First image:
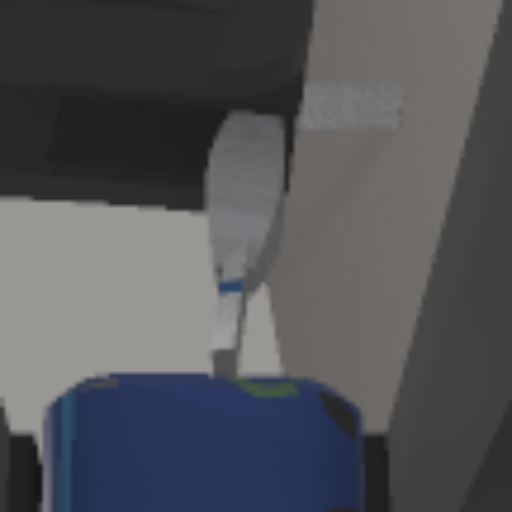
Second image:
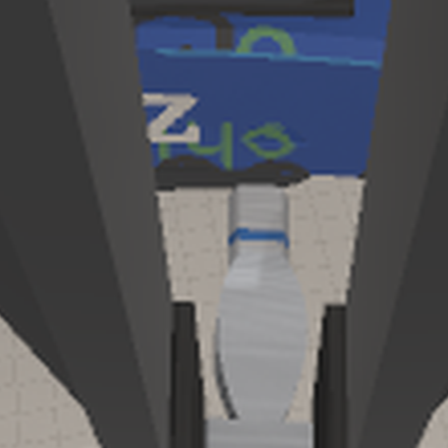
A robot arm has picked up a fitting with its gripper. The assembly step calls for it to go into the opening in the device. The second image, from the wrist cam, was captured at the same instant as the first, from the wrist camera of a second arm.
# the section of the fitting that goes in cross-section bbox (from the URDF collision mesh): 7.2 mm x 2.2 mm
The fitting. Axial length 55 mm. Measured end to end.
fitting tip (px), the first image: (223, 365)
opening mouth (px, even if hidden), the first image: (238, 471)
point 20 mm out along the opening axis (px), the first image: (236, 285)
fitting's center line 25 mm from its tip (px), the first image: (251, 164)
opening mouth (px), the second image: (273, 136)
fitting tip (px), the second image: (260, 190)
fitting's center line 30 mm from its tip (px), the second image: (258, 416)
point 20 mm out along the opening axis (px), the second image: (261, 257)
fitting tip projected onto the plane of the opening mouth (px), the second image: (266, 128)
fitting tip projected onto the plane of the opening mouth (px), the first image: (224, 468)

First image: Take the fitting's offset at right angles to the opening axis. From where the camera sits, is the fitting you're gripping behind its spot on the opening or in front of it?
In front

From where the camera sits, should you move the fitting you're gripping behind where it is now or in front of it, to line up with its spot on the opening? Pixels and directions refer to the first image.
Behind

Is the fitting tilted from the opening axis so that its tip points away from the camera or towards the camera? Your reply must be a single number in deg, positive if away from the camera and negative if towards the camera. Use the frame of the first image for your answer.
-4.5

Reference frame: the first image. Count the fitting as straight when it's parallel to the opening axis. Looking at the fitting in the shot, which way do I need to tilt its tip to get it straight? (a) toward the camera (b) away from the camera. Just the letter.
b

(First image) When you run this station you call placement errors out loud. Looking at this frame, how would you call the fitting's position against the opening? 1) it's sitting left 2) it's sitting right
1

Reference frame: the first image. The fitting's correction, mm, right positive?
1.4 mm

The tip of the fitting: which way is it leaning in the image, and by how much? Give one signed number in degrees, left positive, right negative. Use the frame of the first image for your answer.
7.0°

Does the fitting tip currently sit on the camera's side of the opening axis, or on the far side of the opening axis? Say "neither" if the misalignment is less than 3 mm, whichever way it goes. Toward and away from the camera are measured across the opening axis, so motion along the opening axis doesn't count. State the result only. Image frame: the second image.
neither
